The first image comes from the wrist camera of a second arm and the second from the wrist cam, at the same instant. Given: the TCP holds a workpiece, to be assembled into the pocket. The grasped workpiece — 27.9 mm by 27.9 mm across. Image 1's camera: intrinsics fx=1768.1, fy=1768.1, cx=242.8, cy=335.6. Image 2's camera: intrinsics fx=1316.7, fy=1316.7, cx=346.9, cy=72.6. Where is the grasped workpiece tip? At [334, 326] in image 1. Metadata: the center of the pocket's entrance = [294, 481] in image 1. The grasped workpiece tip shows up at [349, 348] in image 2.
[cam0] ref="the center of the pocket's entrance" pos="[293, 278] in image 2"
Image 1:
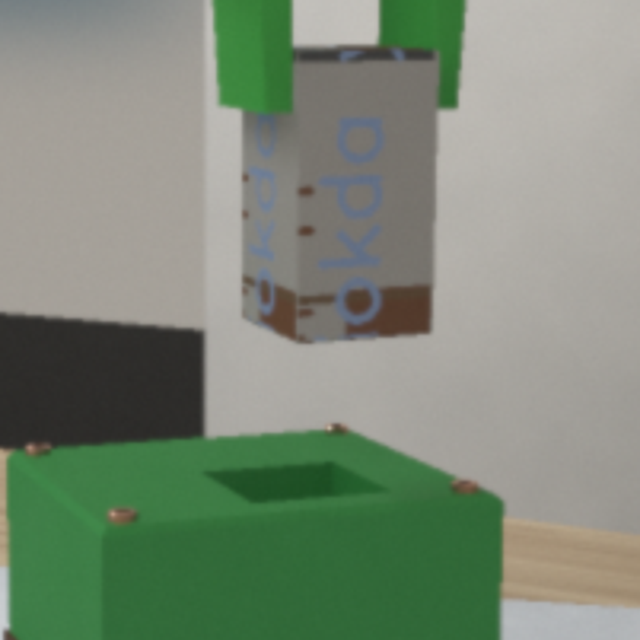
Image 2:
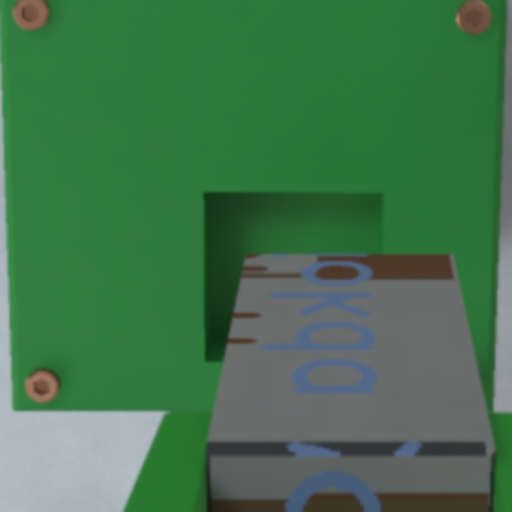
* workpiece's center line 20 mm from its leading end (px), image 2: [349, 418]

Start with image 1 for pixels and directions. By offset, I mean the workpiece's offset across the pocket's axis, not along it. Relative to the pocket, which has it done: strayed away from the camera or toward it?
away
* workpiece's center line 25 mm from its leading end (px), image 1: [336, 197]
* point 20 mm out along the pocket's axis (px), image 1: [295, 379]
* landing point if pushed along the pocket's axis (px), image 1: [333, 478]
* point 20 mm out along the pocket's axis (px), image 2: [290, 324]

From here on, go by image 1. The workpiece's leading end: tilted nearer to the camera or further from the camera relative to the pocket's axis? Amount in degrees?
3° further

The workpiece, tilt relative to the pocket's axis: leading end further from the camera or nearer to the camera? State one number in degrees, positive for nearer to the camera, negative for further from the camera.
-3
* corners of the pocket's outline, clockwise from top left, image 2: [203, 191], [383, 192], [380, 363], [204, 362]

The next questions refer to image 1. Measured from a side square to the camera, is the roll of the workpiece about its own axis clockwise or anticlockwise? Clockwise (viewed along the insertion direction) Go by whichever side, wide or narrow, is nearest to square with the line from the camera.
anticlockwise
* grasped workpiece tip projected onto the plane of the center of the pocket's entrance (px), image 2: [345, 276]
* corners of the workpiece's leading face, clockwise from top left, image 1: [244, 319], [368, 310], [429, 334], [298, 344]
